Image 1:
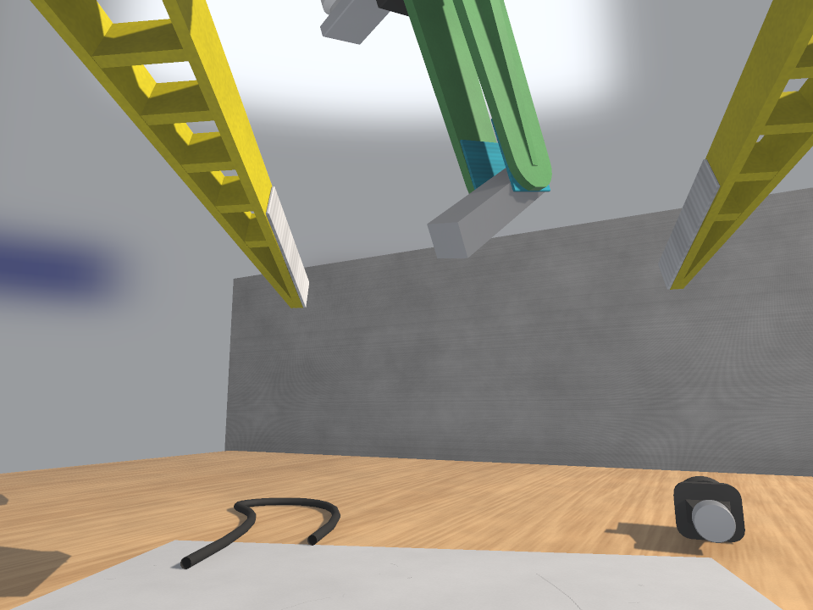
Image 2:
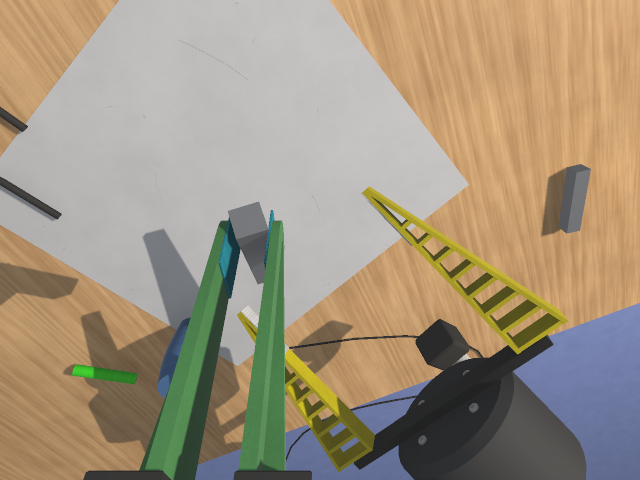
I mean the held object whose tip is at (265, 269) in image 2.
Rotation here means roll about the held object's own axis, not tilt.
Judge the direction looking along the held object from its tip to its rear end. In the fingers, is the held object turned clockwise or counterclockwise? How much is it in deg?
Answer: Clockwise, 19.7°

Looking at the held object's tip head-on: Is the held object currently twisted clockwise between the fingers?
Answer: Yes

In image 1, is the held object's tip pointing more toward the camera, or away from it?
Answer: Toward
